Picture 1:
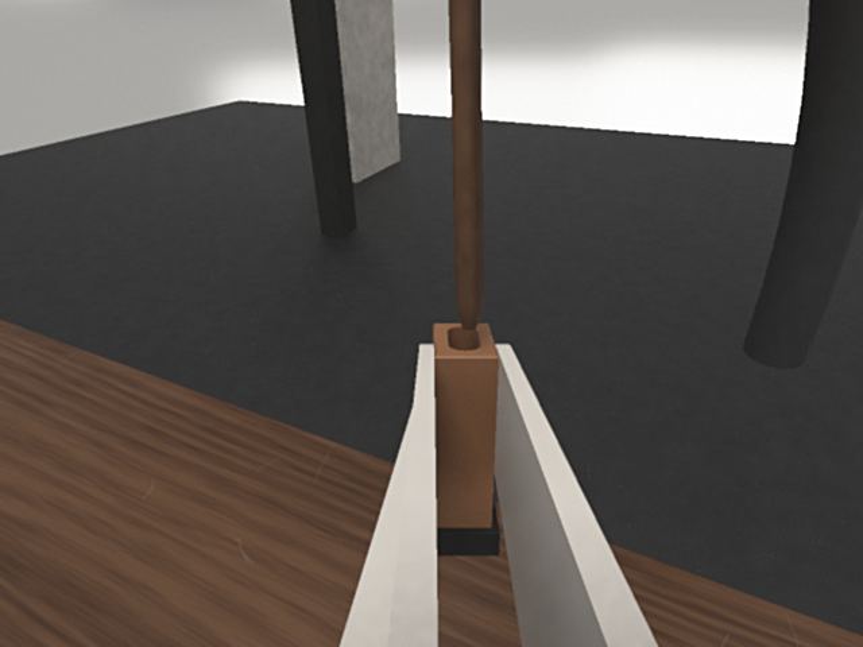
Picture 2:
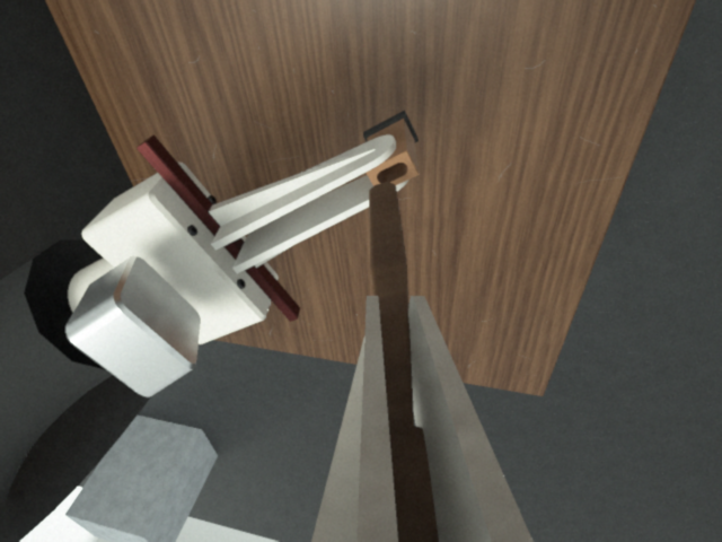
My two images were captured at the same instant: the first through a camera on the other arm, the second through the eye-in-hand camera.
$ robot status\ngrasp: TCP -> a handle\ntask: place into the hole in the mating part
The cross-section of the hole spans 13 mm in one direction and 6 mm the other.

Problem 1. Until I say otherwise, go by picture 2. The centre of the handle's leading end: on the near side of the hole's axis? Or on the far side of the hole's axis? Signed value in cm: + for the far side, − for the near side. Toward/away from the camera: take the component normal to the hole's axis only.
0.31
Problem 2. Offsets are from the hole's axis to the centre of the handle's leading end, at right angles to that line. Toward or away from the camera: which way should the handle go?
Toward the camera
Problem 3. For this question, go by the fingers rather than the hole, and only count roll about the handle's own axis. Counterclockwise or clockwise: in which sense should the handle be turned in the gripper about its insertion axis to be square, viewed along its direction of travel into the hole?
Clockwise
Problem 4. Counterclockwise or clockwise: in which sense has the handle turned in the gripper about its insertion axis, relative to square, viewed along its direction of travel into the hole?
Counterclockwise
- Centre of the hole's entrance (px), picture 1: [463, 338]
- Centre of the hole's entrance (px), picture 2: [392, 173]
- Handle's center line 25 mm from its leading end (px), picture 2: [384, 215]
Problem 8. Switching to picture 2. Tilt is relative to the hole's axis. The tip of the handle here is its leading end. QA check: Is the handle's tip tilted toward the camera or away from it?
The tip is tilted 3° away from the camera.
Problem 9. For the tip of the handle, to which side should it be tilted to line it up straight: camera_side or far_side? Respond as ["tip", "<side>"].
["tip", "camera_side"]
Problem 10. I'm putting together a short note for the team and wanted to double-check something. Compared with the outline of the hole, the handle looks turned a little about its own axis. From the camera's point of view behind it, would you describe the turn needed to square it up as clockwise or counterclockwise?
Counterclockwise
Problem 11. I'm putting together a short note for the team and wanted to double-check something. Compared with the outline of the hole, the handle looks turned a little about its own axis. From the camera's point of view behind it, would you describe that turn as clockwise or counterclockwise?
Clockwise
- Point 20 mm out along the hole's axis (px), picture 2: [393, 197]
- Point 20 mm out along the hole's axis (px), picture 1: [465, 232]
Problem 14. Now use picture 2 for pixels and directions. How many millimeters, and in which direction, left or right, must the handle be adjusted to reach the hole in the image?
4.1 mm, right
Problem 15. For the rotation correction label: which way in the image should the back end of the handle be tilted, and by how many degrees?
Left, 2°
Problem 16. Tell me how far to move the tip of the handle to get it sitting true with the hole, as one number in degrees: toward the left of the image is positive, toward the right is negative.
-2°
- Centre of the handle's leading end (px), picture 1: [471, 325]
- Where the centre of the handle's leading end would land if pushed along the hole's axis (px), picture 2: [382, 180]
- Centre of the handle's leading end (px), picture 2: [382, 185]
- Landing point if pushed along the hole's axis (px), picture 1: [470, 347]
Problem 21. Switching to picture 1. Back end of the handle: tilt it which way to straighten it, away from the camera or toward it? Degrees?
Toward the camera, 3°
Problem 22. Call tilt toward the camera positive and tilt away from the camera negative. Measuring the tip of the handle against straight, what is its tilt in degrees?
+3°
